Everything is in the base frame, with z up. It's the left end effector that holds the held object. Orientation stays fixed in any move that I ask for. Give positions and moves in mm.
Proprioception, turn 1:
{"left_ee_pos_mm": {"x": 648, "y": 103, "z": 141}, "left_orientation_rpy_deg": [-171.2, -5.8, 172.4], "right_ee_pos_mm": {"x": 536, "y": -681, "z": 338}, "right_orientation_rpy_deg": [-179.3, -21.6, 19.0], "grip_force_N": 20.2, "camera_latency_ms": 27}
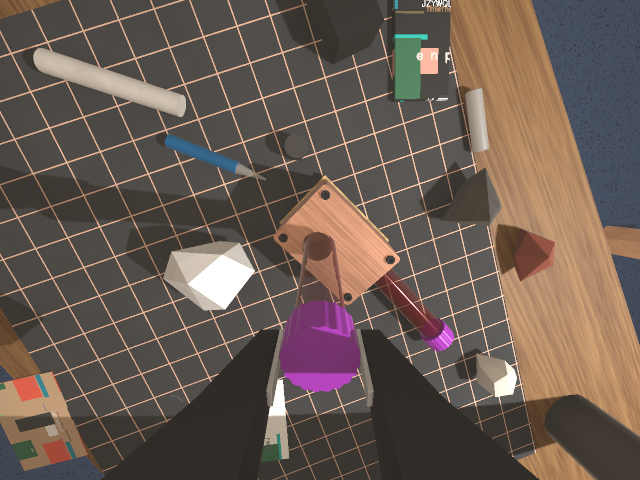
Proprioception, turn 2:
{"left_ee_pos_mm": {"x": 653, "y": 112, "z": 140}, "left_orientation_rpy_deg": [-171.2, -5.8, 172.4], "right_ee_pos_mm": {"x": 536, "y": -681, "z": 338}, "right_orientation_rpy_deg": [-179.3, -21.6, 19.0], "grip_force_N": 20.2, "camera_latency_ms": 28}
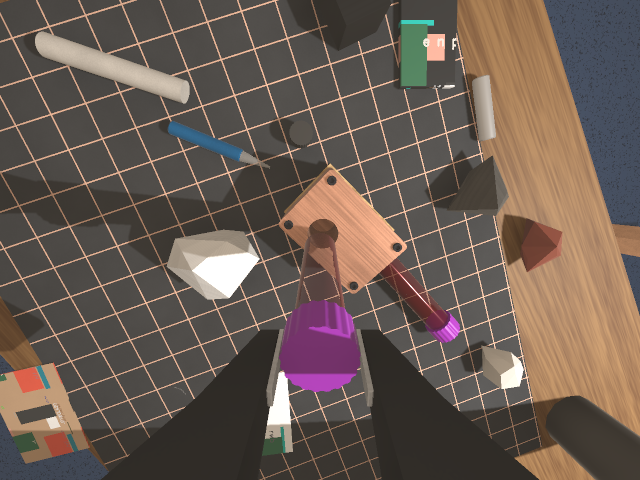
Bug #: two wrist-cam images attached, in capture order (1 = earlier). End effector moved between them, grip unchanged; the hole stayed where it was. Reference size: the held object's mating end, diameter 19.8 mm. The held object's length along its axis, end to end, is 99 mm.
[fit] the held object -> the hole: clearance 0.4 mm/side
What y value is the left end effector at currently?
112

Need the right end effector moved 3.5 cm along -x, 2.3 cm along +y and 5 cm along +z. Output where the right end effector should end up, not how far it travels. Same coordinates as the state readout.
{"x": 501, "y": -658, "z": 388}
